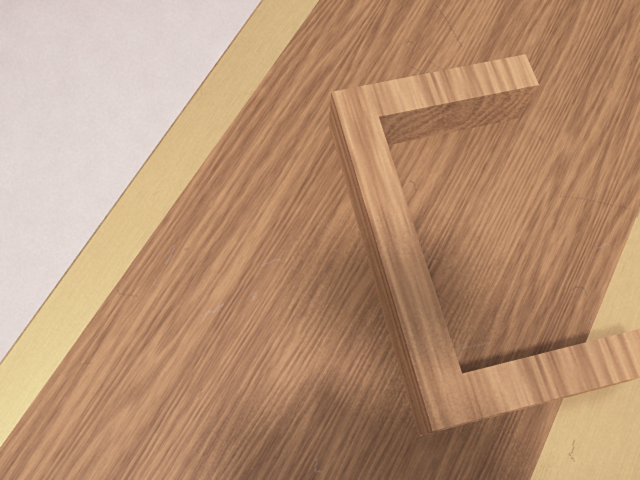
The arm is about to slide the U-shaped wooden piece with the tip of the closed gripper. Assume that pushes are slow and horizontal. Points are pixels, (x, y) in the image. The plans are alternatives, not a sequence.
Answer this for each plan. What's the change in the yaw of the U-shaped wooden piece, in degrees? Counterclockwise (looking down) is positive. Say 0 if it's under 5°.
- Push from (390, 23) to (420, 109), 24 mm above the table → 0
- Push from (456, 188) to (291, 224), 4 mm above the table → 16
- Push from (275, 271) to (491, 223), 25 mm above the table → 0
